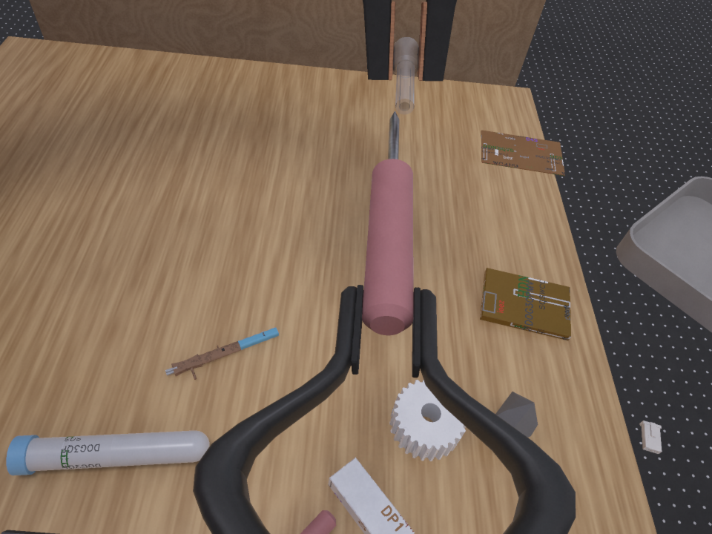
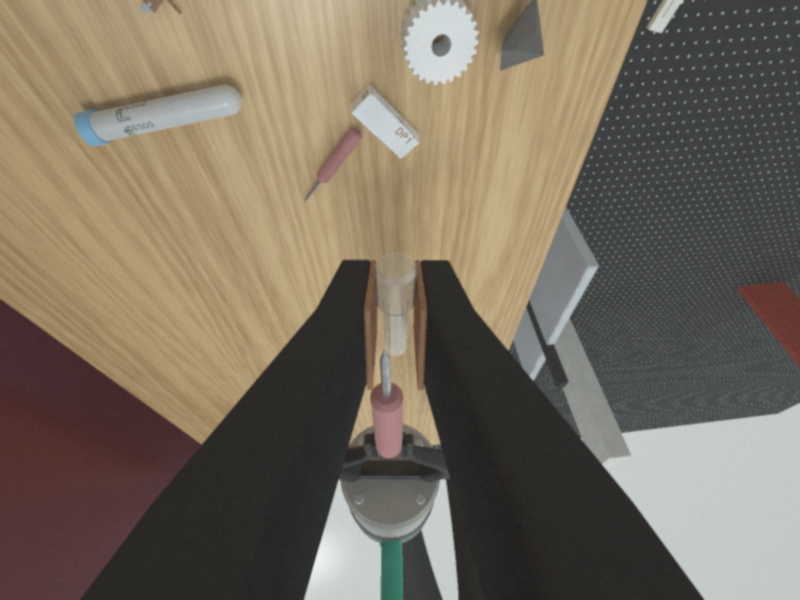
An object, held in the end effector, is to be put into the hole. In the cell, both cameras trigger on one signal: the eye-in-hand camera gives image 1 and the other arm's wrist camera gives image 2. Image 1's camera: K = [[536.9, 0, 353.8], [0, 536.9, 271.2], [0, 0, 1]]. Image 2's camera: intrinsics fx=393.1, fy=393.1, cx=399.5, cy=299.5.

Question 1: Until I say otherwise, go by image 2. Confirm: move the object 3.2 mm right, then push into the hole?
No. Tilt the object's back end 3 deg away from the camera, pivoting on its tip. Then make that move, and push it straight in.
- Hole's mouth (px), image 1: [404, 106]
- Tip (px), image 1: [394, 112]
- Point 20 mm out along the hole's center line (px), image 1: [403, 146]
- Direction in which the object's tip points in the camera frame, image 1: [0.07, -0.77, 0.64]
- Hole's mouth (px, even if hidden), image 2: [395, 346]
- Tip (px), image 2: [384, 350]
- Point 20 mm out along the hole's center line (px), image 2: [395, 375]
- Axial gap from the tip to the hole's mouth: 2.7 mm
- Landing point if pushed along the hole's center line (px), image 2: [384, 345]
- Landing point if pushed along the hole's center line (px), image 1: [395, 107]
